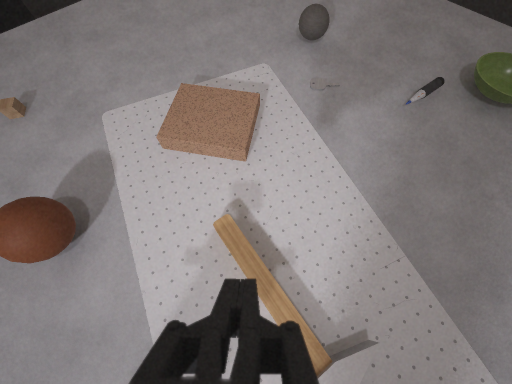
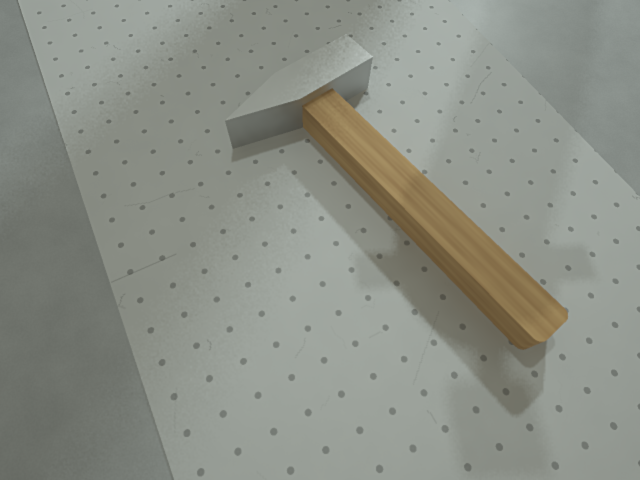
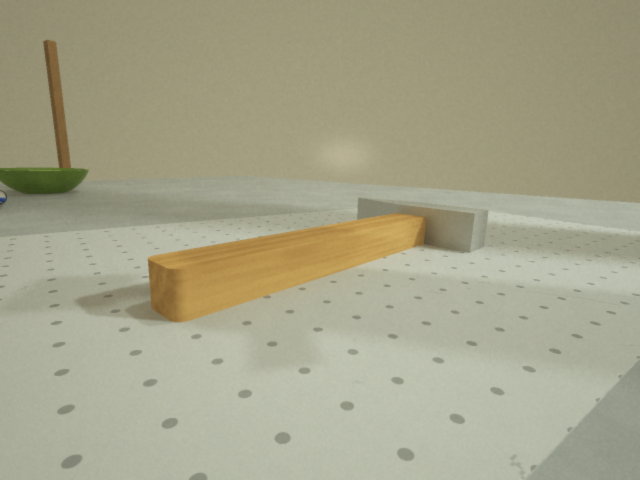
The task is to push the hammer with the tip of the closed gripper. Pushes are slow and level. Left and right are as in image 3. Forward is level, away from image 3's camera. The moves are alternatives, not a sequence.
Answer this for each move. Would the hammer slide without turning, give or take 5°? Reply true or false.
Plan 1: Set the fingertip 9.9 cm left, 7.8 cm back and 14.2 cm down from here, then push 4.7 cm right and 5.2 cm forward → true
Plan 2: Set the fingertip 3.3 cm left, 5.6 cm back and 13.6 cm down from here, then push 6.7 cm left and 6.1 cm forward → false
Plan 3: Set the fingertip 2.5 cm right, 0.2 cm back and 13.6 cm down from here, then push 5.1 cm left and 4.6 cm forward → false
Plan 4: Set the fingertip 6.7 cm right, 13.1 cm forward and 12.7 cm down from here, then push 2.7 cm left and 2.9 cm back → false
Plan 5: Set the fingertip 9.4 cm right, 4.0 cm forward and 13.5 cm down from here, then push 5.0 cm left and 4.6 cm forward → true
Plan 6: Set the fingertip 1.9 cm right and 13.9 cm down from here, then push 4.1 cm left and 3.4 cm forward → false
